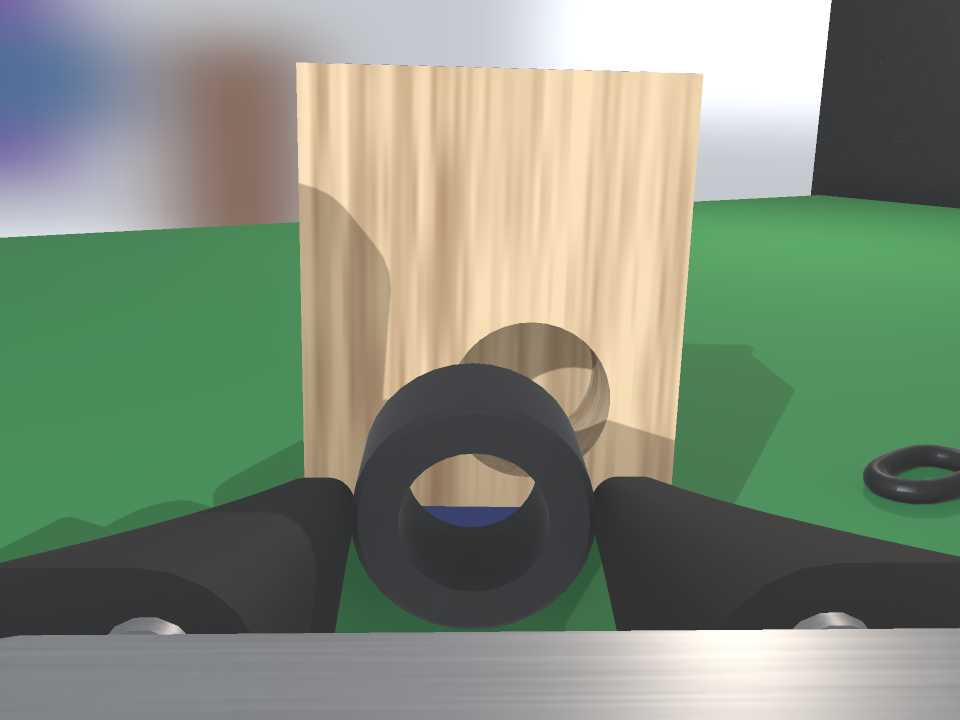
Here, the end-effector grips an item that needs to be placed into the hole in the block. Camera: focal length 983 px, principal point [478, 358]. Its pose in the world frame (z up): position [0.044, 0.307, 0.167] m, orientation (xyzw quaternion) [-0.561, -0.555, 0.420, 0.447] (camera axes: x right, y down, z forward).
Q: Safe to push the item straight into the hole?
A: Not yet. Shift the item 9.1 mm right and 6.9 mm to the far side. Then guide it straight in.

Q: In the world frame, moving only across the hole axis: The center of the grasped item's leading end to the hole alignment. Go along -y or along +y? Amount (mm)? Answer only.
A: +y, 10.3 mm

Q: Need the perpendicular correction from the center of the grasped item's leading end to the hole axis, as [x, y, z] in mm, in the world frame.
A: [0.0, 10.3, -5.0]

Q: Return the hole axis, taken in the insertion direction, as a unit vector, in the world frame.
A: [-1.00, 0.00, 0.00]

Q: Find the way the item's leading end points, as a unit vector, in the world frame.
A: [-1.00, 0.01, 0.03]
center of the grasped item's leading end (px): [471, 466]
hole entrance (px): [529, 401]
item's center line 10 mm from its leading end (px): [473, 503]
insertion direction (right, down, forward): [-0.03, -0.25, 0.97]
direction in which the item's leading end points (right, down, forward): [-0.02, -0.28, 0.96]
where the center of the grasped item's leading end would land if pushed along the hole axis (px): [465, 369]
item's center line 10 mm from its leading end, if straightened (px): [474, 500]
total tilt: 2°
